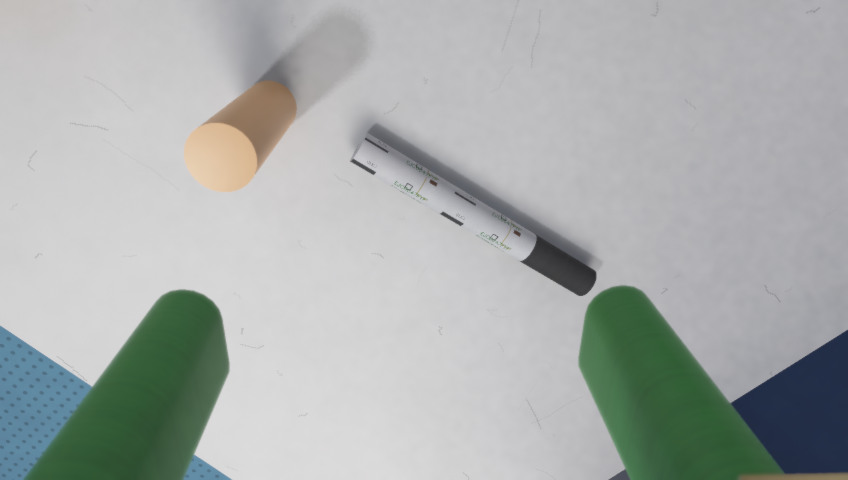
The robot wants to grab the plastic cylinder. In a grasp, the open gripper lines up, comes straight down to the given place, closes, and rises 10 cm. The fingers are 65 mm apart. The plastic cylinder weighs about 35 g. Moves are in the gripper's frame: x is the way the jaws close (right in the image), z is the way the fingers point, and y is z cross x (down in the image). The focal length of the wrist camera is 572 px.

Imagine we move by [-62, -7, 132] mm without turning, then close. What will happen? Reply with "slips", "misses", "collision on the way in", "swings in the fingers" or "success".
success

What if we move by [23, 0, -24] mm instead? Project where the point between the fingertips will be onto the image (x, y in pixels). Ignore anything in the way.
[566, 428]
